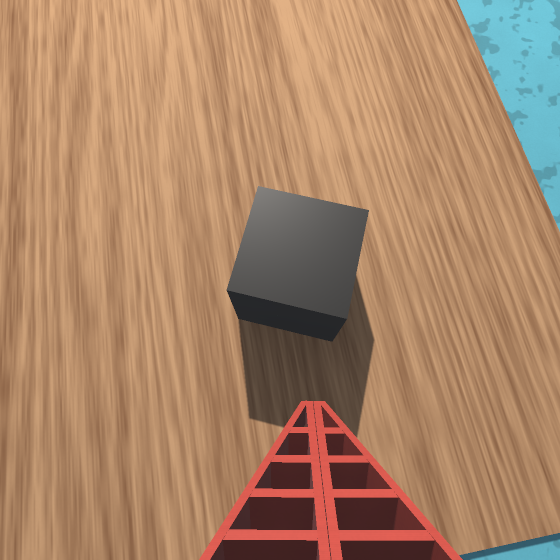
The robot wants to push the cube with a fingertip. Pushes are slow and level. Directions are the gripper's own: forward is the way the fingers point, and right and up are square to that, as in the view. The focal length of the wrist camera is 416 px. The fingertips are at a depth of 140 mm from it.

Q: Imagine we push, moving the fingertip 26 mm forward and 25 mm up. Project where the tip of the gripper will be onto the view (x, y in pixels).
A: (310, 307)

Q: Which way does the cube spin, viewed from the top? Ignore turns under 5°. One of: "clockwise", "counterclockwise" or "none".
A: counterclockwise
